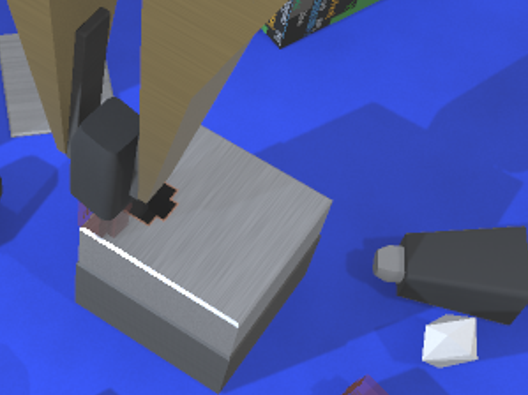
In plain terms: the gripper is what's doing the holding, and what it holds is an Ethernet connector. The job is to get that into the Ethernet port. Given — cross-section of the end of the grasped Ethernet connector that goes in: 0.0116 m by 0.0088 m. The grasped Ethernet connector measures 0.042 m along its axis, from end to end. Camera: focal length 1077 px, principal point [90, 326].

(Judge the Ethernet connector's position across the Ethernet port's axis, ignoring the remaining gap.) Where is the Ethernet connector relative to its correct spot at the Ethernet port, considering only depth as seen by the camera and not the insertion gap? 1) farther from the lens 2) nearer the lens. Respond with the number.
2
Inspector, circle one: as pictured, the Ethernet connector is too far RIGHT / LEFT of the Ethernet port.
Left
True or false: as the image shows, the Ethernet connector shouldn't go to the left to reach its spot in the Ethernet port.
True
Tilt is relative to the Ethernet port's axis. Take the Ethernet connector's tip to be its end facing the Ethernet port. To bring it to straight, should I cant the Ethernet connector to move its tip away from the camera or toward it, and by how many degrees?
Tip toward the camera, 6°
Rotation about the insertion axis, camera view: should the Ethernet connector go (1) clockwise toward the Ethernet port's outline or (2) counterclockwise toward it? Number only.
2
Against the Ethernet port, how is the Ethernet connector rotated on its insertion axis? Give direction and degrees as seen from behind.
Clockwise 7°
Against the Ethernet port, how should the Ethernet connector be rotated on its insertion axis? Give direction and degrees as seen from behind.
Anticlockwise 7°
